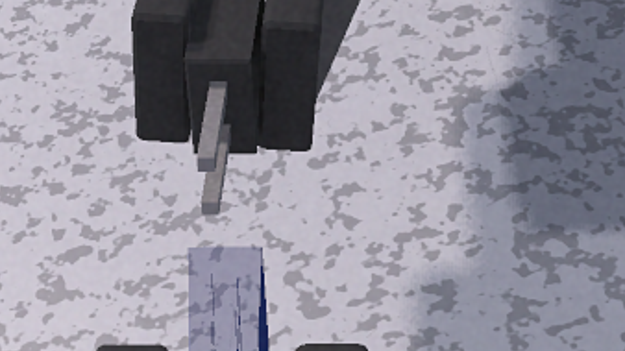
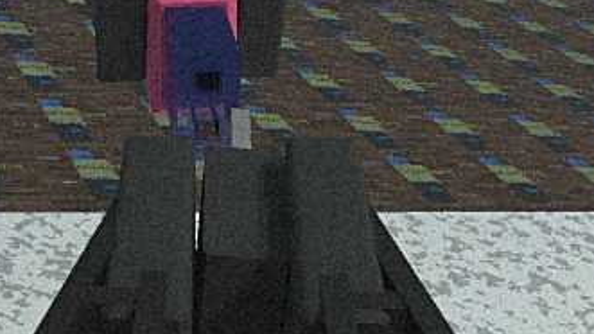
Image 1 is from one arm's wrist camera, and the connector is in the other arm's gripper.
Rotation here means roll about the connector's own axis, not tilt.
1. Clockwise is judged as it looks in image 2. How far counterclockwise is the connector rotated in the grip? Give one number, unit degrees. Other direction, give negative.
-4
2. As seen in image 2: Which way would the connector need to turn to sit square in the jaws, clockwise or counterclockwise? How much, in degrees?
Counterclockwise, 4 degrees
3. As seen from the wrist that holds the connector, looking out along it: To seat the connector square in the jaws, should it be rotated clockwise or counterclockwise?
Counterclockwise
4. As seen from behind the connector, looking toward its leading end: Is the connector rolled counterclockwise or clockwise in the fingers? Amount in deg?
Clockwise, 4 degrees
